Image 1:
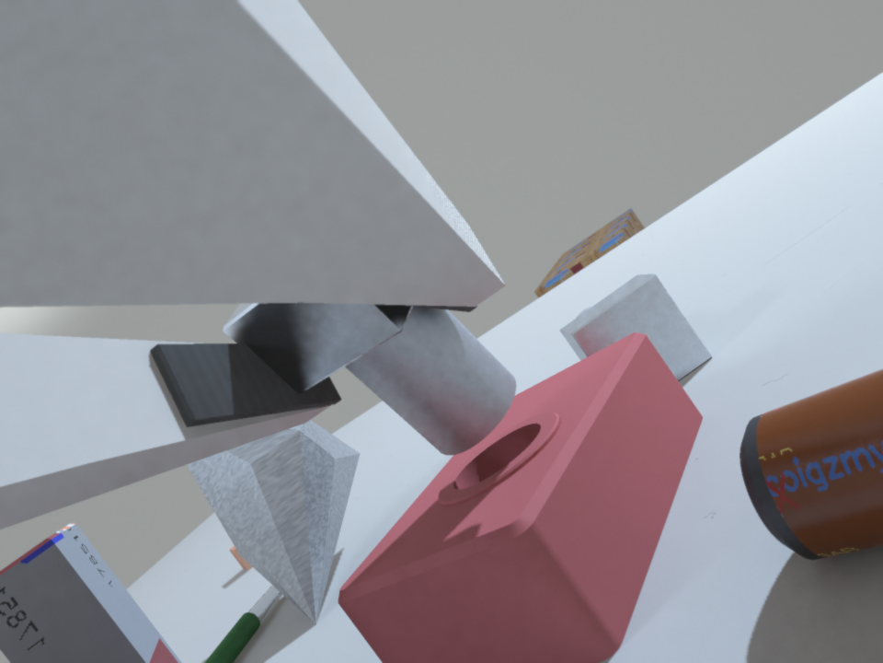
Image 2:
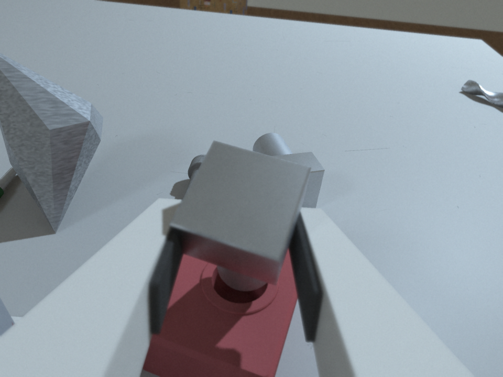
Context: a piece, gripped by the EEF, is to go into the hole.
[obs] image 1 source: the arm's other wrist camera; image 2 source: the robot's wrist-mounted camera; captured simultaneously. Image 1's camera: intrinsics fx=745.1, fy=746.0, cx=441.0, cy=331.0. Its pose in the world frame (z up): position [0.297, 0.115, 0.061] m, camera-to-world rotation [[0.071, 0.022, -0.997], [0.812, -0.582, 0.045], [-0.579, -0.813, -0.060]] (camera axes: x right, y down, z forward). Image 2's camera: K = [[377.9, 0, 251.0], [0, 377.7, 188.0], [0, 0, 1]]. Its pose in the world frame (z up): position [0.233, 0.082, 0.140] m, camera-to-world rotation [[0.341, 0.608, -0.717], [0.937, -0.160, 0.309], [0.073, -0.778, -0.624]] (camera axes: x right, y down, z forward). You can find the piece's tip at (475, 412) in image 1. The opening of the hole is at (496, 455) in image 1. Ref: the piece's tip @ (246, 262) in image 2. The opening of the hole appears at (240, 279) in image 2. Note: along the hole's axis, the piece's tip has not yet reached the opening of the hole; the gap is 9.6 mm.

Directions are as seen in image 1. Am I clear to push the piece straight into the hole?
No. Tilt the piece's back end 10.0° right and 16.7° away from the camera, pivoting on its tip. Shift the piece 1.5 mm left and 0.5 mm away from the camera. Then push it straight in.
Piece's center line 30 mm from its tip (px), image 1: (367, 310)
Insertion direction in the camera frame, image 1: [0.58, 0.81, 0.06]
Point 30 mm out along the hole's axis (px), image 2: (245, 220)
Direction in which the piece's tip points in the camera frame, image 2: [0.00, 0.53, 0.85]
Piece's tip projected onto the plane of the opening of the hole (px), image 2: (244, 279)
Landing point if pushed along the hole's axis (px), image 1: (503, 451)
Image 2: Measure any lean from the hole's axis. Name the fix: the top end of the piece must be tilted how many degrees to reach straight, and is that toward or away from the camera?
19.2 degrees away from the camera
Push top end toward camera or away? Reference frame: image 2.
away
